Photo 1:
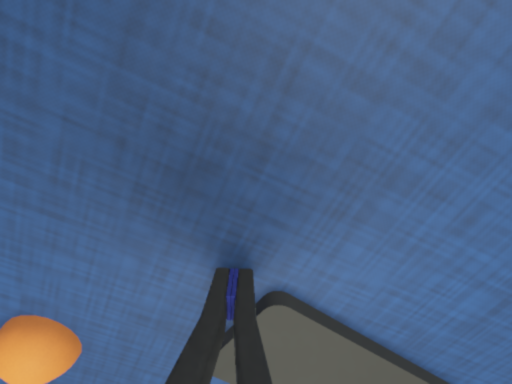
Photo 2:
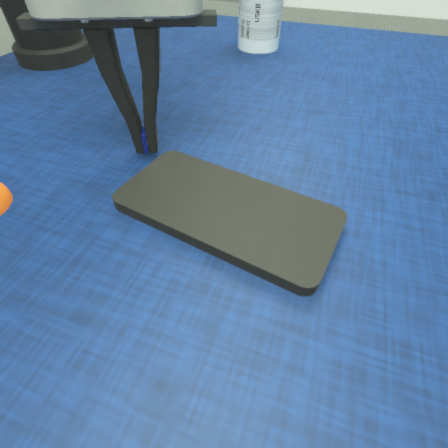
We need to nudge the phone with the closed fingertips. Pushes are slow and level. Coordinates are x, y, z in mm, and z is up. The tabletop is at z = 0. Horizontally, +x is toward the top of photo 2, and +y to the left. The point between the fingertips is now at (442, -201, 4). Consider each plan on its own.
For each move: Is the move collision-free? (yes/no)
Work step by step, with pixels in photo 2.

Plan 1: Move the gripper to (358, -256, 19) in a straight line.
Path of the gripper's tip: (147, 148) to (215, 209)
Height above the table: 4 mm to 19 mm
After 10 mm, a finger hits the phone at (162, 154).
Answer: no

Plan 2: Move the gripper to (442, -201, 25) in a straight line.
Path of the gripper's tip: (147, 148) to (142, 123)
Height above the table: 4 mm to 25 mm
Nothing is in the way.
Answer: yes

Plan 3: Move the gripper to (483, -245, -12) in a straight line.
Path of the gripper's tip: (147, 148) to (207, 139)
Height above the table: 4 mm to -12 mm
After 16 mm, a finger hits the table at (167, 141).
Answer: no

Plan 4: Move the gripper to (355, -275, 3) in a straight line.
Path of the gripper's tip: (147, 148) to (247, 231)
Height above the table: 4 mm to 3 mm
After 10 mm, a finger hits the phone at (163, 153).
Answer: no
